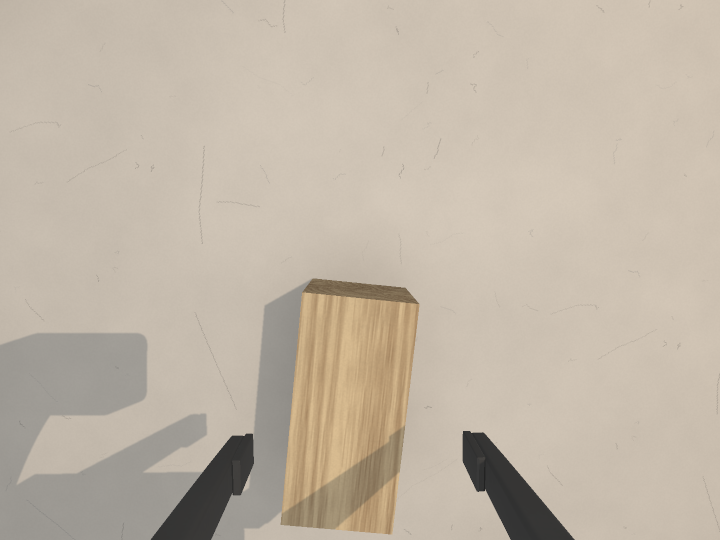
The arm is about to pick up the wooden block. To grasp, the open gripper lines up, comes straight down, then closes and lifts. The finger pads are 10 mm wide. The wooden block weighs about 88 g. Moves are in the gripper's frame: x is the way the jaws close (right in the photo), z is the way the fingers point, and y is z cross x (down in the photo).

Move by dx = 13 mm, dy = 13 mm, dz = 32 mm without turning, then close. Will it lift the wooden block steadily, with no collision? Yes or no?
No
